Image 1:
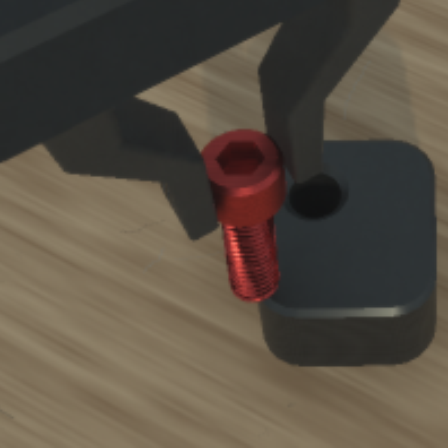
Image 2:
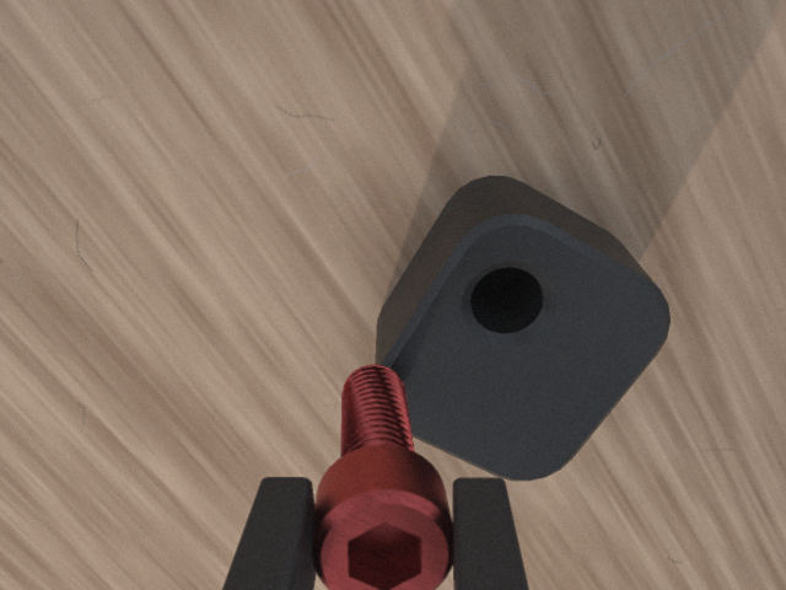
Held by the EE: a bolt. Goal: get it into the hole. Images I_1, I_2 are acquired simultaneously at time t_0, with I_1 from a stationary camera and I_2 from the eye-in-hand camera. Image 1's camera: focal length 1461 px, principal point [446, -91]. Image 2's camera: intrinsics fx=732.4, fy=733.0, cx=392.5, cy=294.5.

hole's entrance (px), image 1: [314, 191]
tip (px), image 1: [254, 282]
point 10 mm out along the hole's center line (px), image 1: [312, 168]
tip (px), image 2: [373, 391]
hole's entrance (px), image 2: [508, 305]
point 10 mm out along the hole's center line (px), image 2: [517, 331]
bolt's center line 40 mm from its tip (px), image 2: [382, 528]
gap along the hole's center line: 2 mm
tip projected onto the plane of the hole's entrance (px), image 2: [373, 385]
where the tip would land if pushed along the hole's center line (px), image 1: [255, 287]
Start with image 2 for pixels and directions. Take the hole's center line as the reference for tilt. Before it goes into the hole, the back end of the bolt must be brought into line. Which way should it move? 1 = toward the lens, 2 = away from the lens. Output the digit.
2
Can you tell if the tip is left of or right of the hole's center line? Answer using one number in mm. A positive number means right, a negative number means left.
-26
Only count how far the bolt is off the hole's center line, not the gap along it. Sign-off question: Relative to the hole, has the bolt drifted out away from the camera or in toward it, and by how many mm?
Out away from the camera, 13 mm
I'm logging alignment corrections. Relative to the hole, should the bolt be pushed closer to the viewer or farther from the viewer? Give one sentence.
It should be pushed closer to the viewer.
